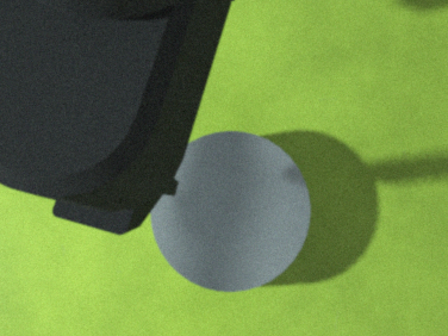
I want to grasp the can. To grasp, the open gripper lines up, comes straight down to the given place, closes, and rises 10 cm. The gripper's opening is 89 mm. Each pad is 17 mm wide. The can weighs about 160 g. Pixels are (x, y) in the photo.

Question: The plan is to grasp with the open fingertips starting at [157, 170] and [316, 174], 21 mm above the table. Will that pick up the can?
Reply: Yes.
